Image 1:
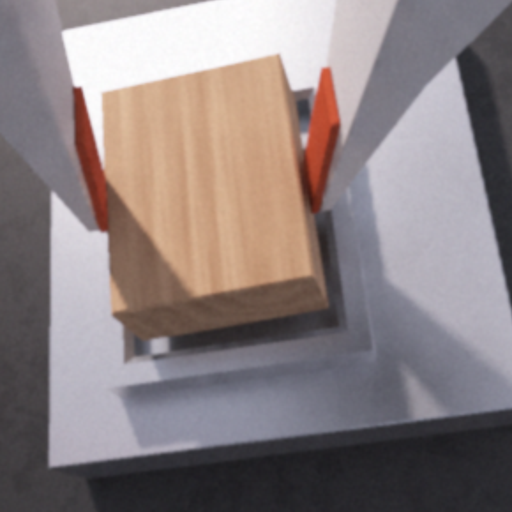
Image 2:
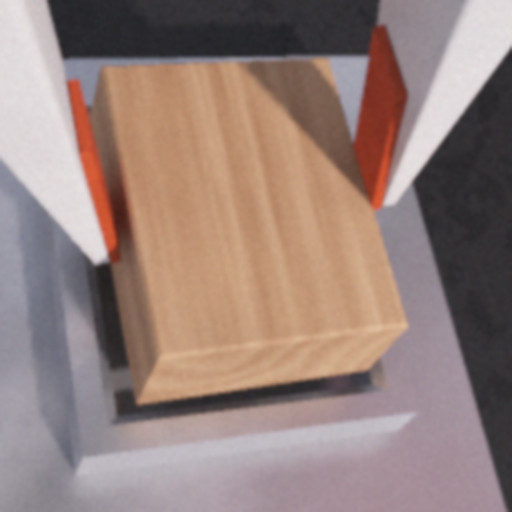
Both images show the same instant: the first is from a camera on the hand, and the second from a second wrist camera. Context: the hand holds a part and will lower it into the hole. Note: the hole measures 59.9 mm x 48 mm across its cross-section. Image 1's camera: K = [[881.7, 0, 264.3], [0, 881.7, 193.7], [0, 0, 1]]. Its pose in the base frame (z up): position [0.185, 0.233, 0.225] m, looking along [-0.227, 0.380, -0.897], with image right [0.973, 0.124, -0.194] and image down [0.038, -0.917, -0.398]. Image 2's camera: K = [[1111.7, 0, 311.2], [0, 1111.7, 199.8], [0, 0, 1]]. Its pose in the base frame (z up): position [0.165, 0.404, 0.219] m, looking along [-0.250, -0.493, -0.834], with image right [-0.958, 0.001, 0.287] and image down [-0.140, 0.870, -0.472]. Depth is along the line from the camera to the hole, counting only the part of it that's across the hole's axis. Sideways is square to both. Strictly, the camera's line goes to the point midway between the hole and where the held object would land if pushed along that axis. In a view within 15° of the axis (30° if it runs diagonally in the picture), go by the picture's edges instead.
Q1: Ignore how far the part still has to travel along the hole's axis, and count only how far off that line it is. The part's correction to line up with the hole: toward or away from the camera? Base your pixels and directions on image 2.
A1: Away
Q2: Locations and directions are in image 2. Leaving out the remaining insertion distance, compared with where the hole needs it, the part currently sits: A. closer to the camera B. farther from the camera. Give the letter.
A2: A
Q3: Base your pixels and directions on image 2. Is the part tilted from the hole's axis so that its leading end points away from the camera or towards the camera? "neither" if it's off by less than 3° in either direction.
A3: neither
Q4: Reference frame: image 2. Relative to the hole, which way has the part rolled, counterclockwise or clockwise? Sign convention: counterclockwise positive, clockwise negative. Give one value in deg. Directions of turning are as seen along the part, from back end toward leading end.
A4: 2
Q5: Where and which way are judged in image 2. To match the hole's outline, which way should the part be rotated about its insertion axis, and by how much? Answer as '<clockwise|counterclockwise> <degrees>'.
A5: clockwise 2
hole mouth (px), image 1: [223, 219]
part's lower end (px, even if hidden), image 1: [223, 215]
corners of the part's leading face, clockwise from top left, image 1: [133, 135], [293, 102], [325, 306], [147, 338]
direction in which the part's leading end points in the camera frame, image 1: [0.19, 0.40, 0.90]
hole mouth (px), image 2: [222, 245]
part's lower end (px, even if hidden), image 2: [223, 249]
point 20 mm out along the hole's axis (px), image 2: [248, 195]
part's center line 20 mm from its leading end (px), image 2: [249, 199]
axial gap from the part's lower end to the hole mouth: 0.1 mm
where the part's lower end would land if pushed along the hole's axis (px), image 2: [223, 249]
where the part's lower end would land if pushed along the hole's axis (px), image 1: [223, 215]
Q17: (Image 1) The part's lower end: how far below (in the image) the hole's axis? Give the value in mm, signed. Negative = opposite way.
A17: -0.8
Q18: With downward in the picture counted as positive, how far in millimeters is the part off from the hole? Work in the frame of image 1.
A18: -0.8 mm
